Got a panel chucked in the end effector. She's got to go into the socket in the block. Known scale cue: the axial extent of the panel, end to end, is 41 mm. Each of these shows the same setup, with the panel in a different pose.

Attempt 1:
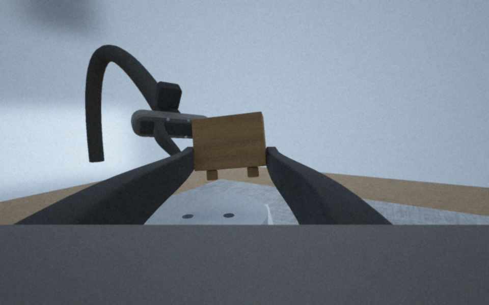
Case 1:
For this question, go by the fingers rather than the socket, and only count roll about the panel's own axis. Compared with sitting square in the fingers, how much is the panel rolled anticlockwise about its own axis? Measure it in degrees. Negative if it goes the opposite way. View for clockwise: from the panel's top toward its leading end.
-9
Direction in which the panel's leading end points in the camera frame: [0.08, 0.99, -0.08]

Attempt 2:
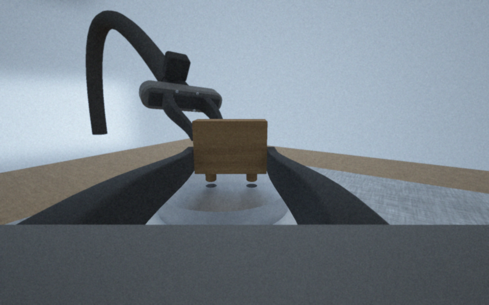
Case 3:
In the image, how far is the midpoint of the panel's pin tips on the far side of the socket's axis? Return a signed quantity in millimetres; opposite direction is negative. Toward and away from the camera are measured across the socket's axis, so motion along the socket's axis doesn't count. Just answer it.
0
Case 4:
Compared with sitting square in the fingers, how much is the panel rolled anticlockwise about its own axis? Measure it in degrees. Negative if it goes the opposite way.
0
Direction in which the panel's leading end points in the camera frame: [0.00, 0.98, 0.22]

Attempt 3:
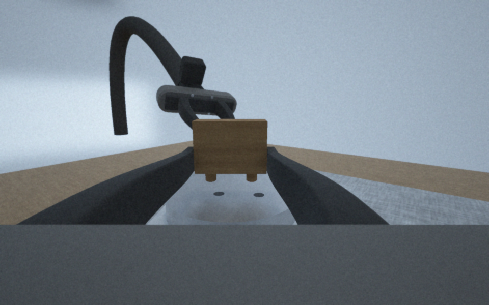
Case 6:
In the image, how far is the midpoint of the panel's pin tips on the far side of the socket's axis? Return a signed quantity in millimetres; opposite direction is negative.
0
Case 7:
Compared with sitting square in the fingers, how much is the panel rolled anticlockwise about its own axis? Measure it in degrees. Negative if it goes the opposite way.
0
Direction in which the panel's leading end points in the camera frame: [0.00, 0.98, 0.22]

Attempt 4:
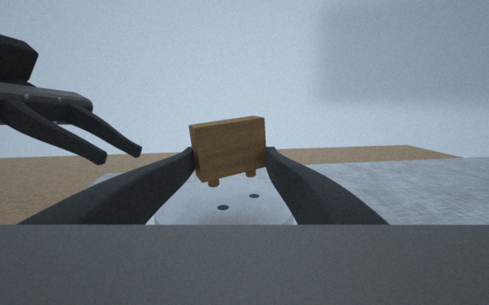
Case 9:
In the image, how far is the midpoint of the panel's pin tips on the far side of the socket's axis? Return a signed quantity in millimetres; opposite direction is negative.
5
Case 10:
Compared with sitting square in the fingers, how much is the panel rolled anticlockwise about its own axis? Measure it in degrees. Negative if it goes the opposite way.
26
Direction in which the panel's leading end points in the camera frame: [0.08, 0.96, 0.28]

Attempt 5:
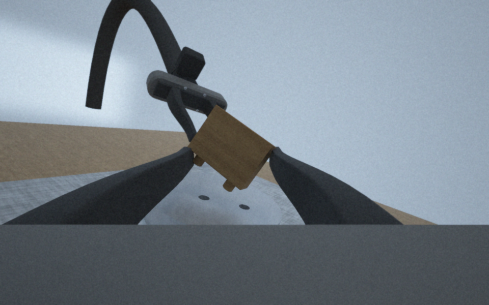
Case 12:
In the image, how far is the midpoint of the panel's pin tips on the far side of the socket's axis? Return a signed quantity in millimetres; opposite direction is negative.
5
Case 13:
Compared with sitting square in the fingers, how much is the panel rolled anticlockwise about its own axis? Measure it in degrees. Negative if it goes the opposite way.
-19
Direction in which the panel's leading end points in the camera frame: [-0.58, 0.81, 0.11]
